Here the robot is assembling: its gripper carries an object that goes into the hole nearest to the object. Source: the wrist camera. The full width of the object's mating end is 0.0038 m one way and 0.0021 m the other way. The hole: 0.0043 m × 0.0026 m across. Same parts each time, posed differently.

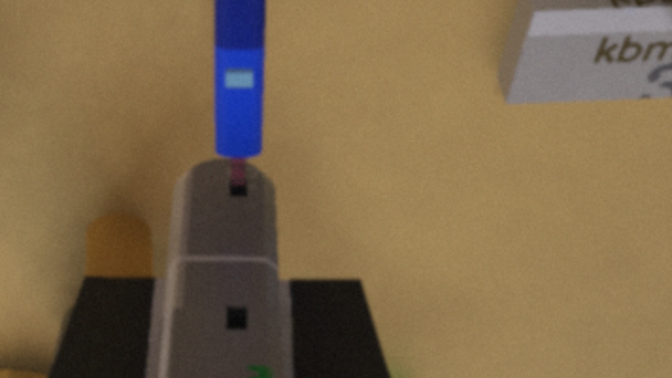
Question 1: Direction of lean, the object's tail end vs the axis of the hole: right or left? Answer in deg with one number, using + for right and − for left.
0
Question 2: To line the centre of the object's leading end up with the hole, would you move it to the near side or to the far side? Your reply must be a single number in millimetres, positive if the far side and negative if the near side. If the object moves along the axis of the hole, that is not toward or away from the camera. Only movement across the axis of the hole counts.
0.0
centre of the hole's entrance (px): (238, 187)
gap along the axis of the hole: 1.9 mm

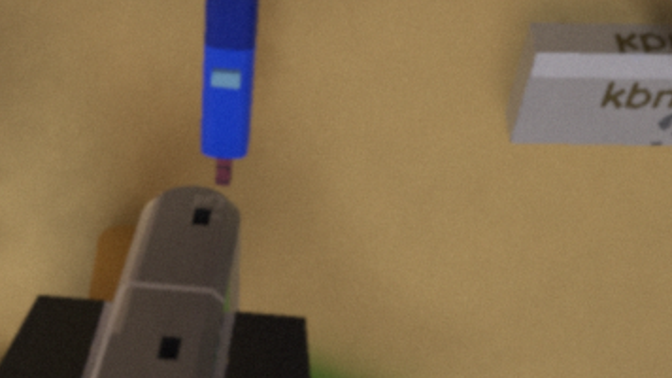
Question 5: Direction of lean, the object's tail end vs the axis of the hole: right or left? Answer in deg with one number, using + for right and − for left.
+3
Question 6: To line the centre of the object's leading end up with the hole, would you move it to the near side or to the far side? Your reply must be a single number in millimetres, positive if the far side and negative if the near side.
-0.3
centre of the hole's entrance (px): (201, 216)
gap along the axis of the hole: 6.4 mm

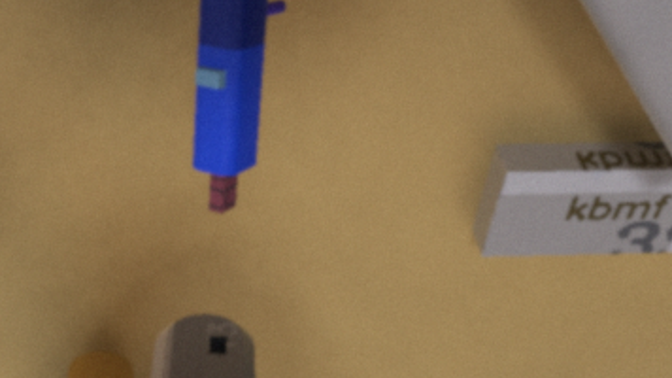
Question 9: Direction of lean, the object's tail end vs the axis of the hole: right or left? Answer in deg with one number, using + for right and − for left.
+2
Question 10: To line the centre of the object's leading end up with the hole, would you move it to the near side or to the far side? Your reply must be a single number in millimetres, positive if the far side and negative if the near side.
0.0
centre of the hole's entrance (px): (218, 345)
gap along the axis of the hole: 23.2 mm

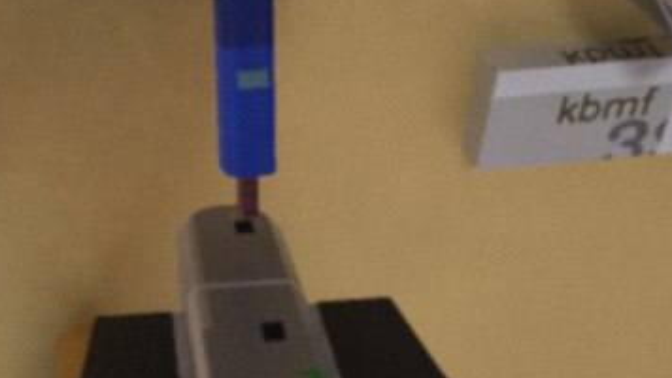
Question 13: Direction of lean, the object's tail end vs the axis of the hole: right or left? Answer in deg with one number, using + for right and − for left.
-1
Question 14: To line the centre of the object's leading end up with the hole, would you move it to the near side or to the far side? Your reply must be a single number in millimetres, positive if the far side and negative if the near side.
+4.8
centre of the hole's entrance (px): (244, 226)
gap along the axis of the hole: 4.2 mm

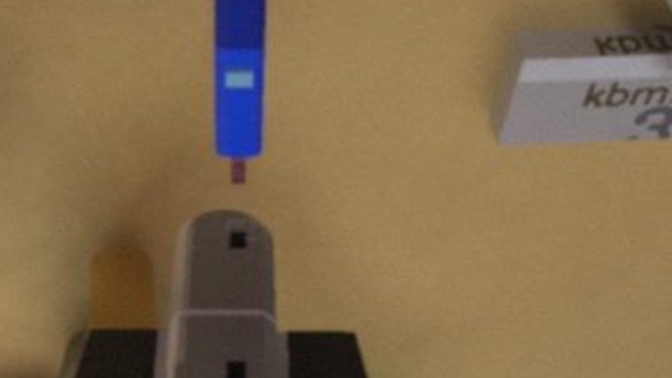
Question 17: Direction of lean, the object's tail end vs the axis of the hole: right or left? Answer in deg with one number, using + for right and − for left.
0
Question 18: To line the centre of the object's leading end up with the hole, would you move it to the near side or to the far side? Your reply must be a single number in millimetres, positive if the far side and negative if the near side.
-0.2
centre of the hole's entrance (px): (237, 240)
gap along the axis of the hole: 11.3 mm
